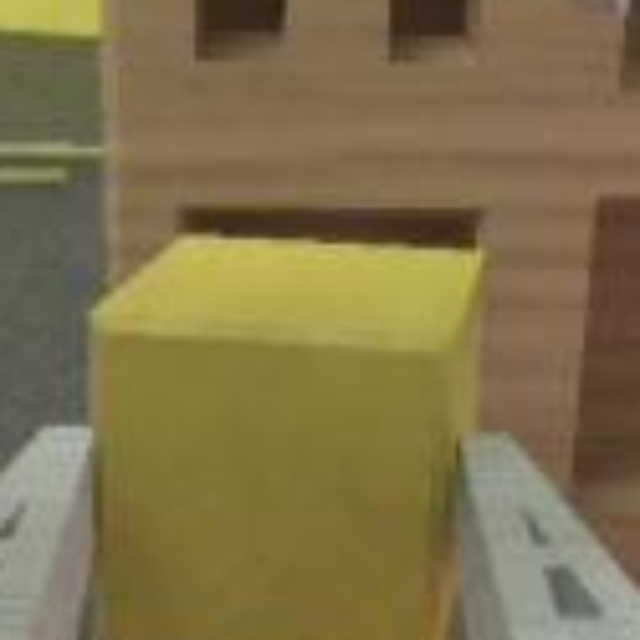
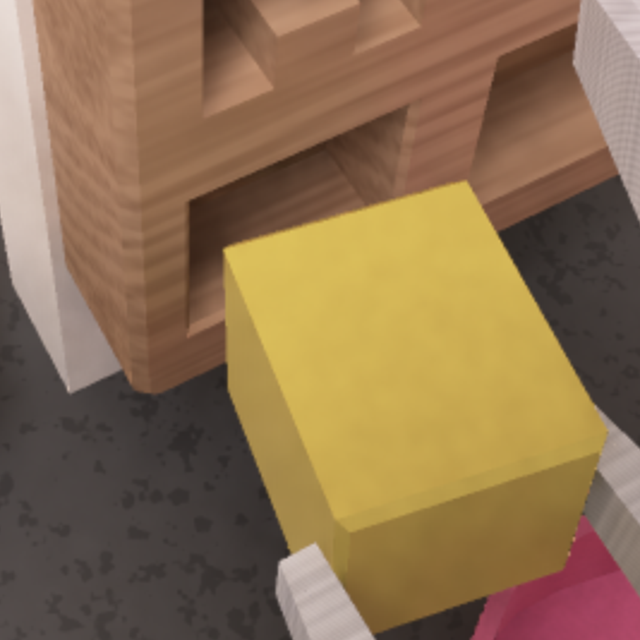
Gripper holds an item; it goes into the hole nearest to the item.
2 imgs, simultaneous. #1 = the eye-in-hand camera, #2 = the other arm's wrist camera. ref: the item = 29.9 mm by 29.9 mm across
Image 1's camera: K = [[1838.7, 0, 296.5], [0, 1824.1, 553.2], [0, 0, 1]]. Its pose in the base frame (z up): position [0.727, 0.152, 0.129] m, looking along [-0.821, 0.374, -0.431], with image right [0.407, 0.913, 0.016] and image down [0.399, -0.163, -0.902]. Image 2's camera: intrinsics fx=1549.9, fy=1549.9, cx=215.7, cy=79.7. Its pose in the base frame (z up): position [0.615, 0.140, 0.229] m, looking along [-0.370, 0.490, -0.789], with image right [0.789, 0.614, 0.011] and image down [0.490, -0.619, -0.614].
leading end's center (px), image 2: (338, 281)
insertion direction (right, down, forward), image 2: [-0.47, -0.70, 0.54]
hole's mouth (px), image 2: (299, 222)
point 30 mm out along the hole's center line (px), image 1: (334, 463)
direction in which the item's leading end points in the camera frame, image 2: [-0.31, -0.70, 0.65]
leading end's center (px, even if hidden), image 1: (330, 387)
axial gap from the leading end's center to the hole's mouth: 10 mm
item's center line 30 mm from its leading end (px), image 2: (438, 494)

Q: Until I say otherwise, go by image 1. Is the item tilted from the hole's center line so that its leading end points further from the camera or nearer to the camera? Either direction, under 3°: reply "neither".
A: further

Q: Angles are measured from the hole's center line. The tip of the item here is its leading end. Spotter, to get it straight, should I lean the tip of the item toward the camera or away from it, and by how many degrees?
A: Toward the camera, 6°
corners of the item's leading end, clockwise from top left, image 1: (198, 245), (473, 261), (458, 524), (197, 503)
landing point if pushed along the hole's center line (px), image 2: (299, 223)

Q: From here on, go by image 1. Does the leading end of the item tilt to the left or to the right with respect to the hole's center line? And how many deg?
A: right, 9°

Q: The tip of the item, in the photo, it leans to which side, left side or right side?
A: right
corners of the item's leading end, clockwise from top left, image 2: (230, 244), (452, 182), (433, 314), (233, 373)

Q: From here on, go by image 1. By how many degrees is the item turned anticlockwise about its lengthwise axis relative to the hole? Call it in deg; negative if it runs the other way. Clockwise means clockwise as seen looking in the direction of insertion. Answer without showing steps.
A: 0
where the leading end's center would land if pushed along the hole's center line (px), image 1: (328, 355)
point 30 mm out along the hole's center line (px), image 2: (429, 417)
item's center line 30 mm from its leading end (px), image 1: (278, 476)
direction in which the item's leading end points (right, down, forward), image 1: [0.17, -0.34, 0.92]
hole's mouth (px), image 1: (329, 355)

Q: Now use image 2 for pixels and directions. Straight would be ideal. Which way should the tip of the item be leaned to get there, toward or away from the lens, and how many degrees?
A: Toward the lens, 8°

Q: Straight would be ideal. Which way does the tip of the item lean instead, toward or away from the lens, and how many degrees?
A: Away from the lens, 8°
